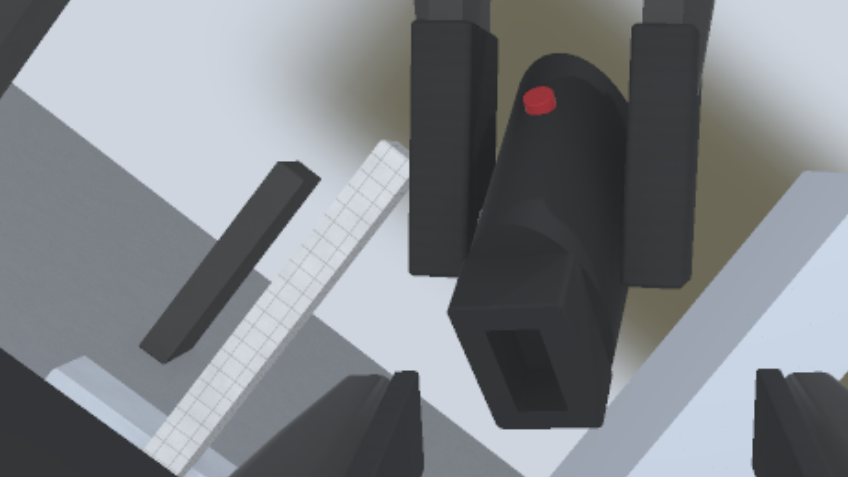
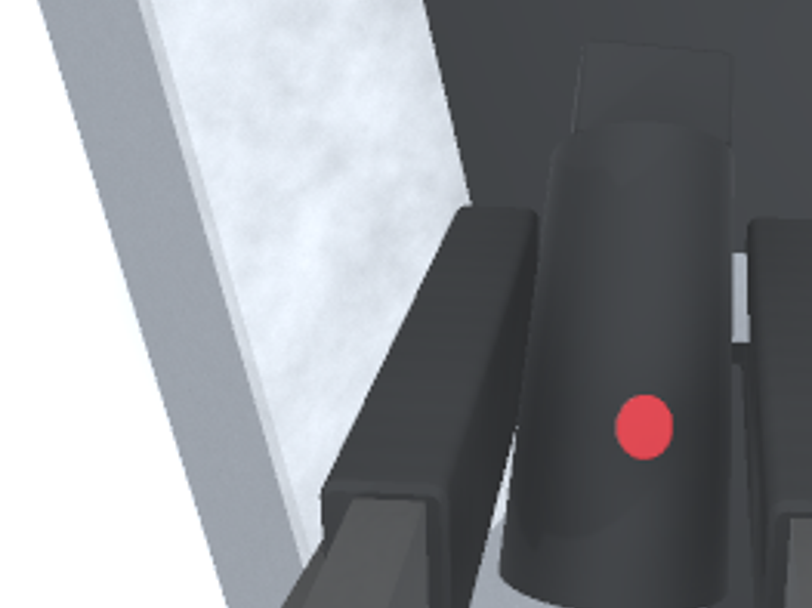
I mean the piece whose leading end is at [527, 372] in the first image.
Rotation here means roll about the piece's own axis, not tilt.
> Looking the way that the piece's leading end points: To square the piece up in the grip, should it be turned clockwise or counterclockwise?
counterclockwise
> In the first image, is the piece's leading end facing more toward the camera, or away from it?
toward
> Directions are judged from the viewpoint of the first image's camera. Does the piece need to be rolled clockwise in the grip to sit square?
yes
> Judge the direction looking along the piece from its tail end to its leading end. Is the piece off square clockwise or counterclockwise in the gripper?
clockwise
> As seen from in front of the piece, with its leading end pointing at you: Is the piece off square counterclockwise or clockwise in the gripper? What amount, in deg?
counterclockwise, 8 degrees
